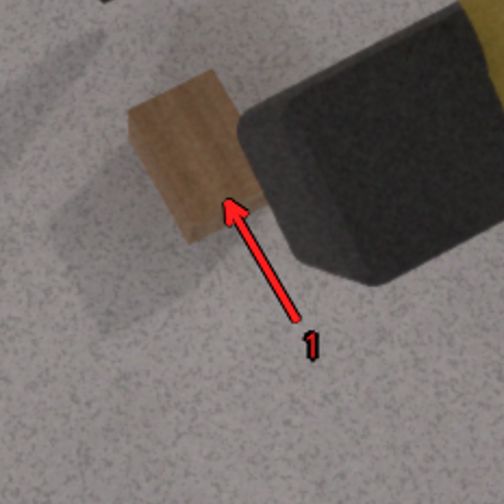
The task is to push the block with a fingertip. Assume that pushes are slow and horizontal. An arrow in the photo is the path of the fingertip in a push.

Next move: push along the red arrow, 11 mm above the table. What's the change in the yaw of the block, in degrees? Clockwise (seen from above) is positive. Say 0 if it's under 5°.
0

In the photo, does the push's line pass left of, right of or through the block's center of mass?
Through it

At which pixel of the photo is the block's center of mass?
(200, 158)

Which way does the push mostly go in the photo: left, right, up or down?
up

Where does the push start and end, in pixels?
From (296, 319) to (228, 203)
